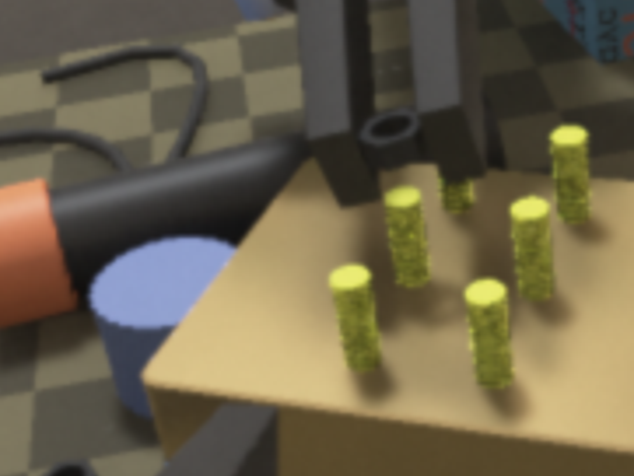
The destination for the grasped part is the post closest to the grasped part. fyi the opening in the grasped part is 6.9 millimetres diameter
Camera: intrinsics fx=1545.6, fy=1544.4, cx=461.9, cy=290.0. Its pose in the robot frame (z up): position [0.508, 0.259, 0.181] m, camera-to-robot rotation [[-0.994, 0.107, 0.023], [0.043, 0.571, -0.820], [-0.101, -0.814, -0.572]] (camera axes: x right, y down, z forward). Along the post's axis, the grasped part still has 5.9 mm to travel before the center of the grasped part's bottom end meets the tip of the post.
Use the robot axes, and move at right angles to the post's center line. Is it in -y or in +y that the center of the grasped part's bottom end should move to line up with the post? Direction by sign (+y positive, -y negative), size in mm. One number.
3.1
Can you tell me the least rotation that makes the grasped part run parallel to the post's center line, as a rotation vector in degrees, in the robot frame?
[0, -9, 0]
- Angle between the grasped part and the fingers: 72 deg
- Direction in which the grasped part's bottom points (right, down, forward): [0.25, 0.79, 0.56]
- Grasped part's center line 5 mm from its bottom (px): [391, 127]
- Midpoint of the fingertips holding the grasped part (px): [398, 158]
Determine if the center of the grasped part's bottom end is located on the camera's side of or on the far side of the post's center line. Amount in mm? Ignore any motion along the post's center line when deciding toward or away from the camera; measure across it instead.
3.0 mm to the far side
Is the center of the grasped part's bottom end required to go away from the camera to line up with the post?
No
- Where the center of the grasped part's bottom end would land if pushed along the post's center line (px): [404, 186]
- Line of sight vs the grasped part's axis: 62 deg
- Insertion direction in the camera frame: [0.10, 0.81, 0.57]
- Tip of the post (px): [402, 196]
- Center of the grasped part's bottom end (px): [400, 154]
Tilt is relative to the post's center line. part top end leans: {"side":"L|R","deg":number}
{"side":"L","deg":9}
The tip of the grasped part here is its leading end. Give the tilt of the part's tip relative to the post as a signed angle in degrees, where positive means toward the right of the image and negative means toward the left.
+9°
